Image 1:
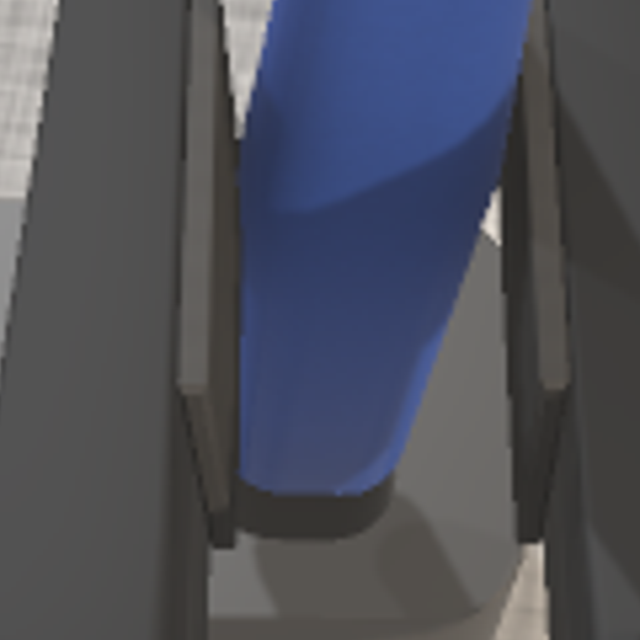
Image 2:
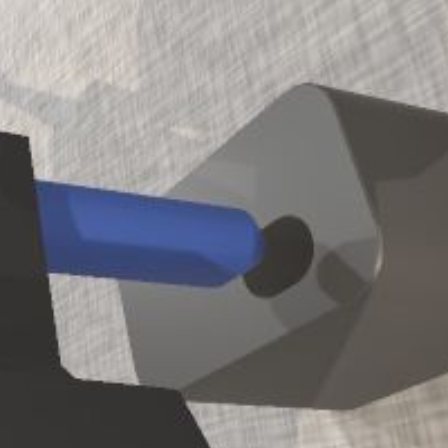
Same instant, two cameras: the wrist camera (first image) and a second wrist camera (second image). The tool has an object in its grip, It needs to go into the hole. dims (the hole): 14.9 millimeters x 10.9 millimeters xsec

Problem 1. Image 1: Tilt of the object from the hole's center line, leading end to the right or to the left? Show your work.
Leading end at x=309, y=446
50 mm back along its center line: x=368, y=168
If it were straight, that would be at x=324, y=132
The difference has a component of 44.4 px to the right
At about 18.5 px/mm, that's 44.4 / 18.5 = 2.4 mm
Its back end leans asin(2.4 / 50) = 3° that way, so its leading end points to the left
=> Left

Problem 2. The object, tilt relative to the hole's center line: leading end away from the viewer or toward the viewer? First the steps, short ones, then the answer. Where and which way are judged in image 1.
Leading end at x=309, y=446
50 mm back along its center line: x=368, y=168
If it were straight, that would be at x=324, y=132
The difference has a component of 33.4 px toward the viewer
At about 16.34 px/mm, that's 33.4 / 16.34 = 2.0 mm
Its back end leans asin(2.0 / 50) = 2° that way, so its leading end points away from the viewer
=> Away

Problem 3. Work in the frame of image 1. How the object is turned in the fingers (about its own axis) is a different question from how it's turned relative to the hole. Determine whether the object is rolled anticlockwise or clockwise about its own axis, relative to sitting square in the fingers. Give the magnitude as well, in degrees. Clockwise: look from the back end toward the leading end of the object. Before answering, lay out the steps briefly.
Across its leading end, its midline runs from x=255, y=445 to x=363, y=447
Square in the fingers, that would run from x=255, y=445 to x=363, y=446
So it's rolled about 0°
=> 0 degrees
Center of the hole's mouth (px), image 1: x=301, y=473
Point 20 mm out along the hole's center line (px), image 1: x=305, y=379
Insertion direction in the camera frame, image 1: [-0.04, 0.44, 0.90]
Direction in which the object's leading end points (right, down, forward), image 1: [-0.09, 0.40, 0.91]
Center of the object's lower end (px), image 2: x=244, y=251
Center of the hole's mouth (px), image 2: x=275, y=257
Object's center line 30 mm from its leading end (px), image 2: x=74, y=231
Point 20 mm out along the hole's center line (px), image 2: x=165, y=243
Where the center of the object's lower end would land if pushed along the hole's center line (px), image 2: x=278, y=255
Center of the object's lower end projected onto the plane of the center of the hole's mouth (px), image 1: x=308, y=473
